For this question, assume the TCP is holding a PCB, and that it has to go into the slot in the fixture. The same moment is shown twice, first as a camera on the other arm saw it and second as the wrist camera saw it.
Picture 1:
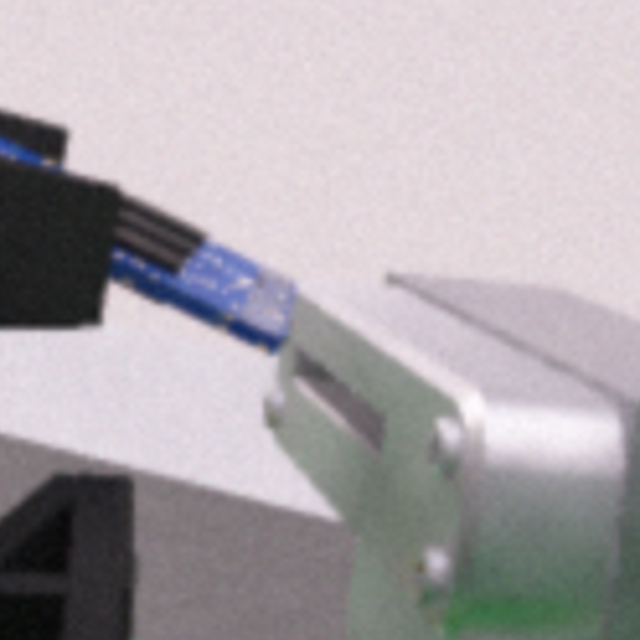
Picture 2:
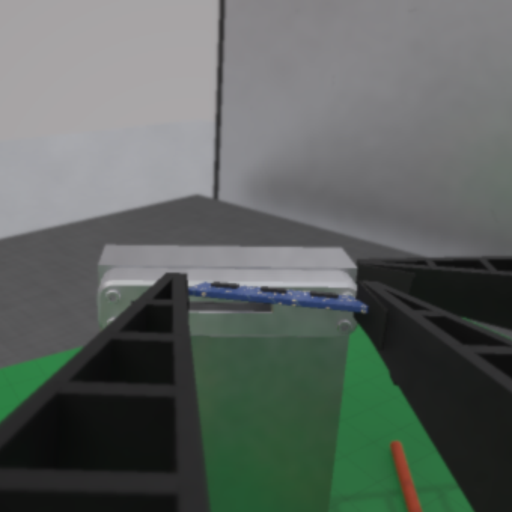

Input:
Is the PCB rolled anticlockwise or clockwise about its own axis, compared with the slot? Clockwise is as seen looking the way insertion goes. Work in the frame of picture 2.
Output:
clockwise
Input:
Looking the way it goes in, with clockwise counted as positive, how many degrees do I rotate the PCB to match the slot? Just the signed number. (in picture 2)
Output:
-2
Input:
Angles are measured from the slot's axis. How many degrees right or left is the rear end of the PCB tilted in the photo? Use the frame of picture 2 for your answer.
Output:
5° left.
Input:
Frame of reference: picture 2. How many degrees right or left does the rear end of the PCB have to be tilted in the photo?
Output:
5° right.
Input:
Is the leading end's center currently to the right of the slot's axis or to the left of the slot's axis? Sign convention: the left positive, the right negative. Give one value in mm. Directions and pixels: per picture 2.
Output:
-24.6
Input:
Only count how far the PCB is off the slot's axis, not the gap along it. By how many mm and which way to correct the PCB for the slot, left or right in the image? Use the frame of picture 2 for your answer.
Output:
24.6 mm left
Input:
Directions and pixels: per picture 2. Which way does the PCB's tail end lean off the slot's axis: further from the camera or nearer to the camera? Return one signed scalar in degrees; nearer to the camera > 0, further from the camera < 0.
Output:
22
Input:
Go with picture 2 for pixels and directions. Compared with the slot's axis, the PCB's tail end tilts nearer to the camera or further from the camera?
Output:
nearer
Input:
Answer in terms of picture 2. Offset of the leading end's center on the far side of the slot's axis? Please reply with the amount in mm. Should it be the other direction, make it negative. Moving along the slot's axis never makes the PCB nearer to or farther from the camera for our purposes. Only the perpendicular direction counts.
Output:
-4.6
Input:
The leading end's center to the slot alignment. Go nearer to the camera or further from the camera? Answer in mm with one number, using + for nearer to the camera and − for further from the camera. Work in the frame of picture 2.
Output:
-4.6
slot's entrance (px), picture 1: (333, 397)
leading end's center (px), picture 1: (288, 316)
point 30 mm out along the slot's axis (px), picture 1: (36, 373)
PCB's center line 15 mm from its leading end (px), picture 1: (136, 242)
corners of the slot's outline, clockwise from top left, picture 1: (295, 348), (383, 422), (379, 457), (292, 376)
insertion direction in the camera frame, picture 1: [0.99, 0.08, 0.14]
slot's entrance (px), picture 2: (201, 307)
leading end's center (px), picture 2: (276, 291)
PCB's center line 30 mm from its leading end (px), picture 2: (274, 298)
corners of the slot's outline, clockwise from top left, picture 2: (131, 302), (272, 303), (271, 312), (131, 310)
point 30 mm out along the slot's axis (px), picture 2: (205, 353)
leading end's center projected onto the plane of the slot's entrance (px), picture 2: (271, 279)
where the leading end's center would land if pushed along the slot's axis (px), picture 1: (392, 324)
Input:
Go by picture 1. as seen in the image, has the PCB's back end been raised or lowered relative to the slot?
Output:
it's been raised.
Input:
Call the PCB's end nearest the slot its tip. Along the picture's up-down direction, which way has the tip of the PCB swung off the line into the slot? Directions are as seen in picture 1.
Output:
Downward
